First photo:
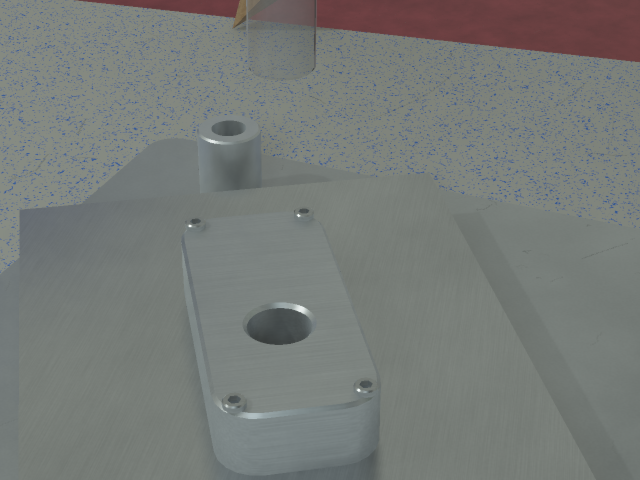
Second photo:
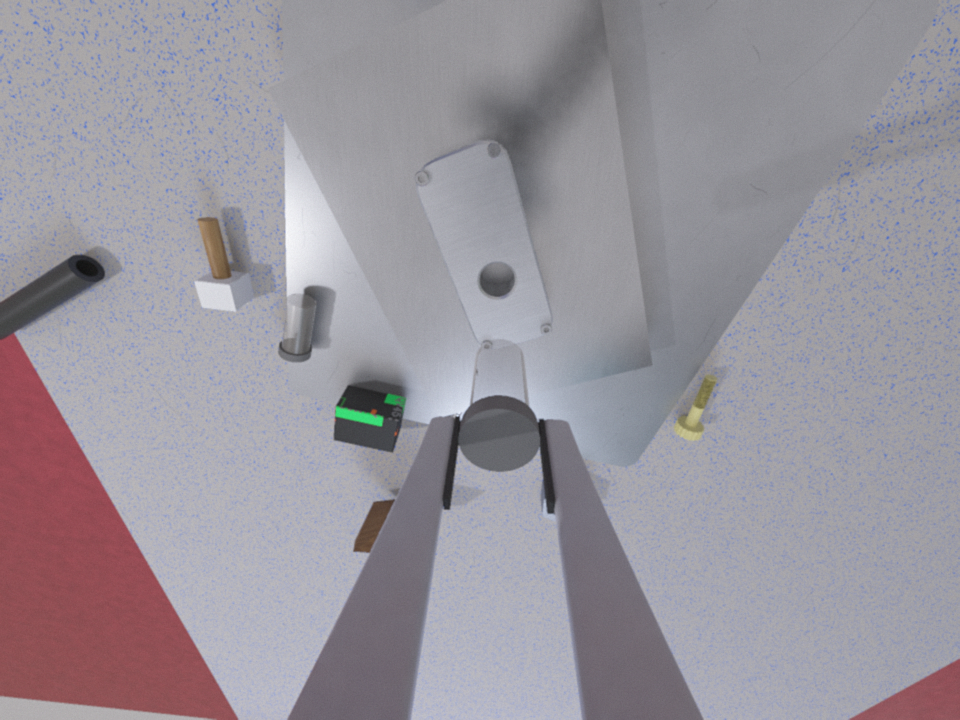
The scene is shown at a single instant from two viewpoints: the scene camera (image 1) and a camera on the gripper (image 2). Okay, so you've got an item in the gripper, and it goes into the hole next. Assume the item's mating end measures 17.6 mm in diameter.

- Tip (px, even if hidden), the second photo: (499, 359)
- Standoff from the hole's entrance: 79.5 mm
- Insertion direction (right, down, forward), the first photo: [0.00, 0.85, 0.52]
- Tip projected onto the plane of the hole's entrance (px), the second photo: (500, 280)
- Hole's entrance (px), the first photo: (279, 323)
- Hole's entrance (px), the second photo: (497, 281)
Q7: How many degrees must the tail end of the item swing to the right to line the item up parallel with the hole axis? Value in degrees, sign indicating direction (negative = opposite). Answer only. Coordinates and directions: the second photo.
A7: 0
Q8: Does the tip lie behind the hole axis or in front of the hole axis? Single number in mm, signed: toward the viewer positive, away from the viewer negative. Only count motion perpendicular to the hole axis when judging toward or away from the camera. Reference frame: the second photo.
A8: 0.1
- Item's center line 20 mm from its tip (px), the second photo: (499, 391)
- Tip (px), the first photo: (281, 69)
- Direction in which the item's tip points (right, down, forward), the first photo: [-0.01, 0.88, 0.48]
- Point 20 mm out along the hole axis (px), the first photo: (278, 264)
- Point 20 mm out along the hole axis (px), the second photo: (496, 295)
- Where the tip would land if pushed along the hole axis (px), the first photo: (285, 323)
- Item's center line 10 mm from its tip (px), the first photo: (281, 31)
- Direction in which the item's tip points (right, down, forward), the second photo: [0.05, -0.49, 0.87]
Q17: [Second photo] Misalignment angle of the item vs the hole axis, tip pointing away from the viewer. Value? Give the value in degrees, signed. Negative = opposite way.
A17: 3
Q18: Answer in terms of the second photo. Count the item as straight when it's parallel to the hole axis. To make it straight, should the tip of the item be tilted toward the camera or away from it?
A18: The tip should be tilted 3° toward the camera.
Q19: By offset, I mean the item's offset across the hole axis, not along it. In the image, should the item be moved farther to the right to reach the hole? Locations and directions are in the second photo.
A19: No
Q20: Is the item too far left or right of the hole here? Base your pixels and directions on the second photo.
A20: right
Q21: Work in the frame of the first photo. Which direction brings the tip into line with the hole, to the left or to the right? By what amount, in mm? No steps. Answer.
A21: 1.8 mm left
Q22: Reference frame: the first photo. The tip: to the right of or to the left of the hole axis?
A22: Right
